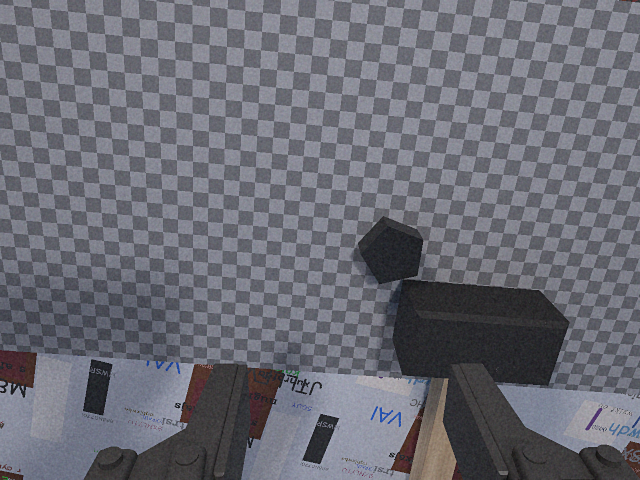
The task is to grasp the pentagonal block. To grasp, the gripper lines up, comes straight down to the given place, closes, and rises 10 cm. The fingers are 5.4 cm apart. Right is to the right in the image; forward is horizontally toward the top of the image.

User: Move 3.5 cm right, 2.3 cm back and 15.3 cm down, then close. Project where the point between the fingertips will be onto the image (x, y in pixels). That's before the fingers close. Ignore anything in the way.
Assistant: (388, 251)

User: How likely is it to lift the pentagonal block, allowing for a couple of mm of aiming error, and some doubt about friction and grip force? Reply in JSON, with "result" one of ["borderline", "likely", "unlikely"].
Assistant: {"result": "likely"}

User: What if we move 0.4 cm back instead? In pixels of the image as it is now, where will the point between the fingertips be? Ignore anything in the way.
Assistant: (347, 405)

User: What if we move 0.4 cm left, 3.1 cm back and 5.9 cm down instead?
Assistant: (327, 357)
